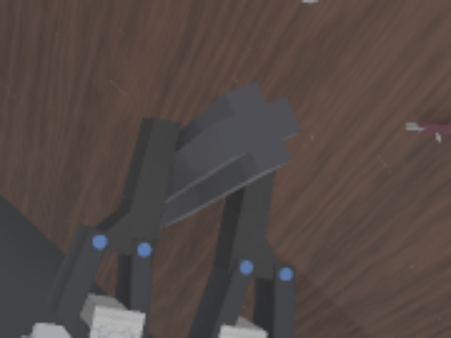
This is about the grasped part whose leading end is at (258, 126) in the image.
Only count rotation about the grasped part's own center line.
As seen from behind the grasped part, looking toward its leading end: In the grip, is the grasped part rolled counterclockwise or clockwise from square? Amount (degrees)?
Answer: Clockwise, 32 degrees
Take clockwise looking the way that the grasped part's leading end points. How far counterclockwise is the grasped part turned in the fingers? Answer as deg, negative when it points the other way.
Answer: -32
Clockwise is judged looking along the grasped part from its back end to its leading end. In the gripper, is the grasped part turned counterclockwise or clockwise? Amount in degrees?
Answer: Clockwise, 32 degrees
